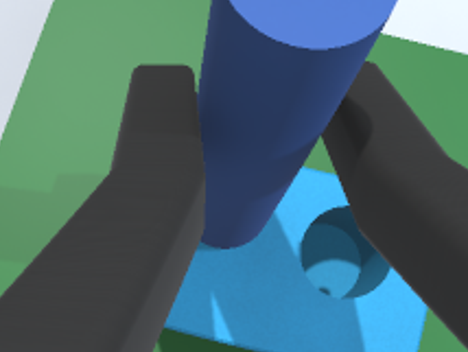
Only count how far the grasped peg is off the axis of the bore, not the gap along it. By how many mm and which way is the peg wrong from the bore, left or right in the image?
26.7 mm left
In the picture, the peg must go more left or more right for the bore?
More right
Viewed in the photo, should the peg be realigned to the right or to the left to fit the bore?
Right
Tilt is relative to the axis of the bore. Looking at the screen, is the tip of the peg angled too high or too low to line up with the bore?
Too low
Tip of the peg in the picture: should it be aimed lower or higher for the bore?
higher
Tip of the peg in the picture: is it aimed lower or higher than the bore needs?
lower
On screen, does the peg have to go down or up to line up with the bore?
Down
